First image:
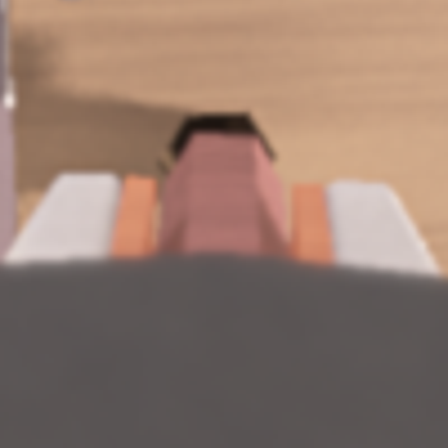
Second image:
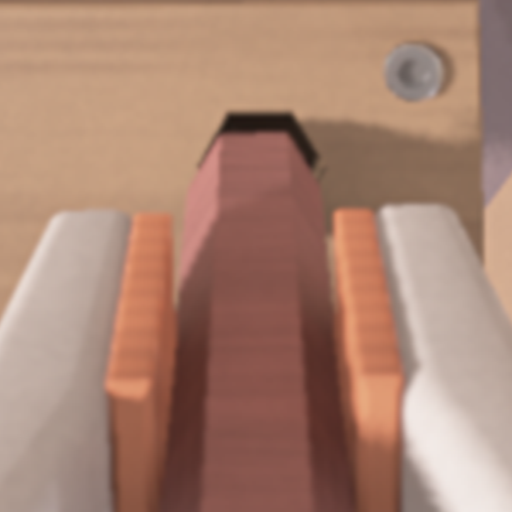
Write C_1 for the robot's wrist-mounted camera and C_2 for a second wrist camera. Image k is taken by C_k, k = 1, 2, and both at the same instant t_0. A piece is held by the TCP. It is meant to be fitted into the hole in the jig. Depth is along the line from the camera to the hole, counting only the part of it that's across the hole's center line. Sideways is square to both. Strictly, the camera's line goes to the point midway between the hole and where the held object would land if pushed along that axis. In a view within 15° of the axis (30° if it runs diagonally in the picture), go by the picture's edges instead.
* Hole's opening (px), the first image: (217, 159)
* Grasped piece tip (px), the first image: (224, 184)
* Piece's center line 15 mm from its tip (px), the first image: (222, 247)
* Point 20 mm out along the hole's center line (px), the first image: (247, 275)
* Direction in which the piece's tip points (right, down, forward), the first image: [0.01, -0.19, 0.98]
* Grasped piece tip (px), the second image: (254, 185)
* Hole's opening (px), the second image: (261, 167)
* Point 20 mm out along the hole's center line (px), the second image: (224, 261)
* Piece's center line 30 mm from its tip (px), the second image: (256, 441)
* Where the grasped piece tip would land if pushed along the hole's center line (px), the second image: (261, 167)
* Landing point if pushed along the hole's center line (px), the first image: (217, 160)

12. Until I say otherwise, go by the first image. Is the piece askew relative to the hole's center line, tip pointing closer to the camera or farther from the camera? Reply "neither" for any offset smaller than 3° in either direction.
Farther

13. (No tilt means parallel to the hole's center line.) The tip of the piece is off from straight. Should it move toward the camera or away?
toward

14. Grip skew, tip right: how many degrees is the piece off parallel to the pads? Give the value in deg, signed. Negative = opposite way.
0

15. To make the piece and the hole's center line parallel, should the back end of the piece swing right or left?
Right

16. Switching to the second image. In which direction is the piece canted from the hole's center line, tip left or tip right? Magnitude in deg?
Left, 10°

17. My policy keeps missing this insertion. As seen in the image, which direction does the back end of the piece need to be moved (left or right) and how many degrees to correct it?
Left, 10 degrees
